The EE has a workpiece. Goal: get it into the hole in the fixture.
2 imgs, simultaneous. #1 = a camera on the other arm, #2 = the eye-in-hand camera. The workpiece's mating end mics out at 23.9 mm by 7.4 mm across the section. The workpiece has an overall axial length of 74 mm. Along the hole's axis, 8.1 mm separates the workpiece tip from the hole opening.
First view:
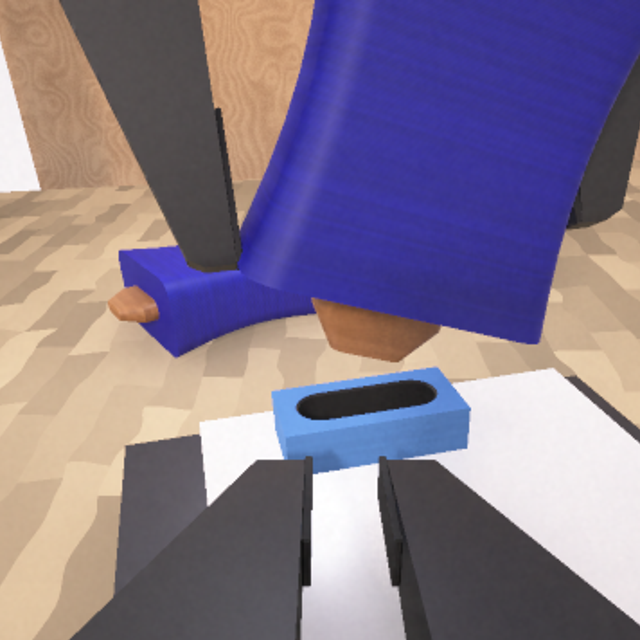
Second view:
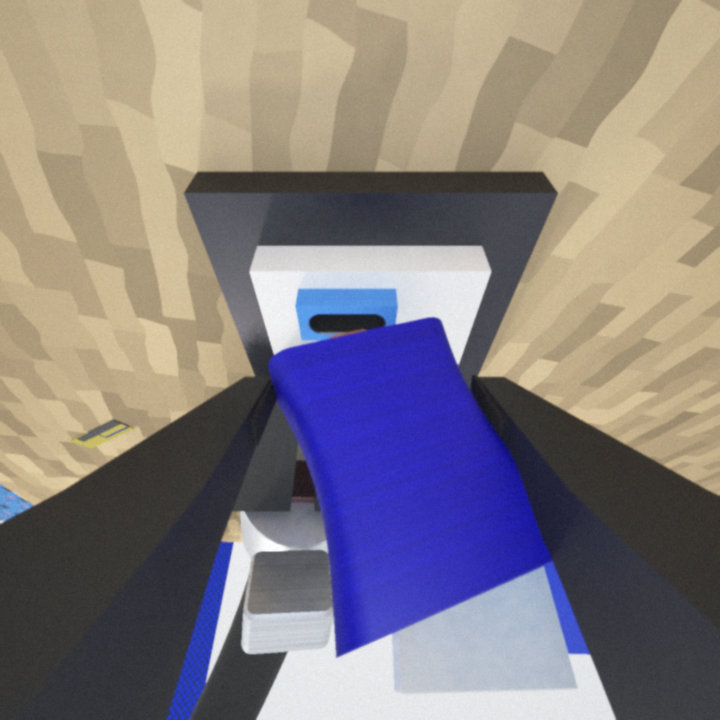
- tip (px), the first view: [364, 352]
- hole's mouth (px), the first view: [367, 399]
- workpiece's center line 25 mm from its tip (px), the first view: [410, 213]
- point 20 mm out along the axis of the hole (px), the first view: [365, 294]
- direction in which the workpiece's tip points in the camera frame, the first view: [-0.27, 0.85, 0.45]
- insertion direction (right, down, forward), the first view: [0.05, 0.84, 0.53]
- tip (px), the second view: [347, 336]
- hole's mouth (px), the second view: [347, 324]
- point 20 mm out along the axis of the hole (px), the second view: [345, 371]
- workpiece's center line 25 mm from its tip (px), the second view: [375, 399]
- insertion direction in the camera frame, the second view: [0.00, -0.78, 0.62]
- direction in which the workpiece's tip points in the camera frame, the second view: [-0.33, -0.73, 0.60]
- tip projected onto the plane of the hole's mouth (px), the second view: [348, 318]
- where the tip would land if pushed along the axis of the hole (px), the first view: [365, 392]

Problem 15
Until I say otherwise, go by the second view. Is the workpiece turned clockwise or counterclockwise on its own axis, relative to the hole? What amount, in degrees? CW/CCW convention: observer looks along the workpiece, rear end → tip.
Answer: clockwise, 2.7°

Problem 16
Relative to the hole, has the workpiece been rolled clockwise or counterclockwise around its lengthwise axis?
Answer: clockwise

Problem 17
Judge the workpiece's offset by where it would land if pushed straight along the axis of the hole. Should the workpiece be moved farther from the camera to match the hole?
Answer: Yes

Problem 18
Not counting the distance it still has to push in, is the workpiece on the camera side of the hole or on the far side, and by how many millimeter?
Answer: On the camera side, 2.6 mm.

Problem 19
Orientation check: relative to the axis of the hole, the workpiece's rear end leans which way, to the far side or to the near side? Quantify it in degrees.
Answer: near side, 1.8°

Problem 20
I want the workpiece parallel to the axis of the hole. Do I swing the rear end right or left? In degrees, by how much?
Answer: left, 19.0°

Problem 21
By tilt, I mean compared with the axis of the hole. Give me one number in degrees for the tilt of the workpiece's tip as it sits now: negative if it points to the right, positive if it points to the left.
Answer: +19.0°

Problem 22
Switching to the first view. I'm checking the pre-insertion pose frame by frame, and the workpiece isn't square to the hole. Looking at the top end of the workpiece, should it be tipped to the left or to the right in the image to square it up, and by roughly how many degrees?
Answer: To the left, about 18.2°

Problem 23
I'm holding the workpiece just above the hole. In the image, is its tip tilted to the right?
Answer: No

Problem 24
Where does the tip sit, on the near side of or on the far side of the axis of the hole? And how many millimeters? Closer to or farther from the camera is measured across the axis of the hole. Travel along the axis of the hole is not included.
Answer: far side, 2.6 mm
